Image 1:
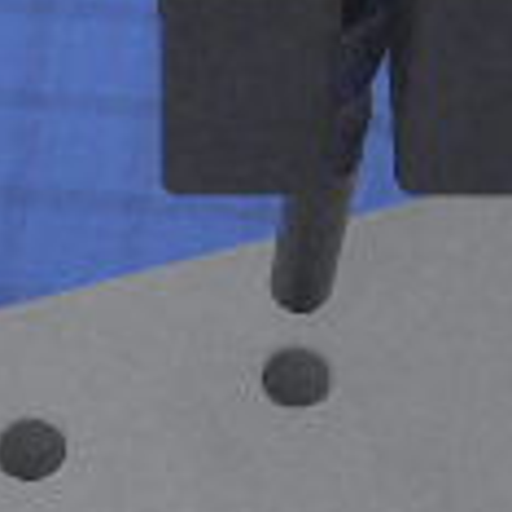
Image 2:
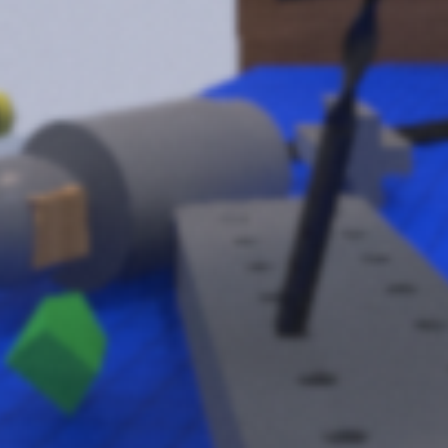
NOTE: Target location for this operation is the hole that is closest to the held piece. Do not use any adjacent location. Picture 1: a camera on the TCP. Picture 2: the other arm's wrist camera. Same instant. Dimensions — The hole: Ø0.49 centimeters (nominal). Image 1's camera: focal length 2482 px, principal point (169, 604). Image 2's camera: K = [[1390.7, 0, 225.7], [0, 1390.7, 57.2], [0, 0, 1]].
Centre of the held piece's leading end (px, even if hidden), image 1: (300, 285)
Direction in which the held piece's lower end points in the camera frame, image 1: [-0.01, 0.19, 0.98]
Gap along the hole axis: 6 mm
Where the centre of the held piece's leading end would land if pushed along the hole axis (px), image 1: (296, 332)

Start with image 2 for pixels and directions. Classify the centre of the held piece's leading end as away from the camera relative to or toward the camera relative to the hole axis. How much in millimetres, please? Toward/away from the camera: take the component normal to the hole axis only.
Away, 1 mm
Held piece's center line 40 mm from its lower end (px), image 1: (345, 50)
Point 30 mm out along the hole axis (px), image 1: (320, 110)
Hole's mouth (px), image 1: (297, 375)
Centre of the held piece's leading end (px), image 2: (288, 331)
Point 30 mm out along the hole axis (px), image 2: (310, 142)

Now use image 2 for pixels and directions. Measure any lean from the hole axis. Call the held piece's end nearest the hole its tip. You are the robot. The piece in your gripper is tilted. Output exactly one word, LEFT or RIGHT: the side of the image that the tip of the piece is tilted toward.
LEFT

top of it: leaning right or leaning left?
right

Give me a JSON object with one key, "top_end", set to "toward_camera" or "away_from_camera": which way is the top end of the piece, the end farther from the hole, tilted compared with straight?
{"top_end": "toward_camera"}

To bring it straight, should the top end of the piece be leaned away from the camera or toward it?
Lean it 2 degrees away from the camera.
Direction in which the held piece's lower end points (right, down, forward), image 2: [-0.23, 0.96, 0.14]
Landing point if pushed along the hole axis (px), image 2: (290, 377)
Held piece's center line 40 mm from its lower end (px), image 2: (365, 23)
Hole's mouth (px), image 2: (317, 378)
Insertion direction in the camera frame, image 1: [0.00, 0.44, 0.90]

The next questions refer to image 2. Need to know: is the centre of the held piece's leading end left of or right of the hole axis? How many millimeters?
Left, 3 mm

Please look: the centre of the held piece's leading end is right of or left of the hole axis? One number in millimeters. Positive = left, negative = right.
3
